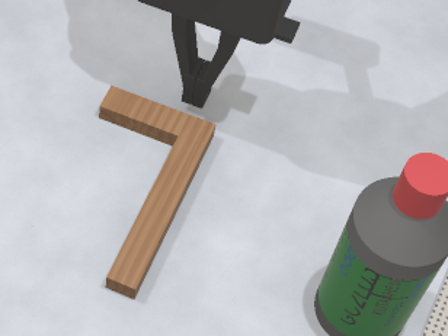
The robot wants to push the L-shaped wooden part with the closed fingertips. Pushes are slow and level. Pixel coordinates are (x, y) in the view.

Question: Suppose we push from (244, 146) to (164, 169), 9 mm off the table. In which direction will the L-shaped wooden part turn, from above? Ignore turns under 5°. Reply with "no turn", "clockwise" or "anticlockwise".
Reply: anticlockwise
